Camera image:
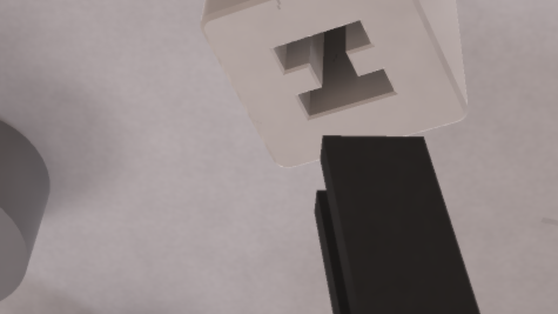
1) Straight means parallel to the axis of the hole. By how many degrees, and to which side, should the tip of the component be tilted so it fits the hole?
9° to the right
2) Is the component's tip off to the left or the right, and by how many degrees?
The left, 9°
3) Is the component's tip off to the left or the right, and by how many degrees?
The left, 9°
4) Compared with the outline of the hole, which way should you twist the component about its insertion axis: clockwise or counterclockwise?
Twist it counterclockwise.
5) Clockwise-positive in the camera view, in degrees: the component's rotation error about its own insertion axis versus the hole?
28°
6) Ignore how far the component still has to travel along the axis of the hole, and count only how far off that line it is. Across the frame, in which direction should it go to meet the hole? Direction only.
left
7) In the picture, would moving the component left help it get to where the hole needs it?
Yes
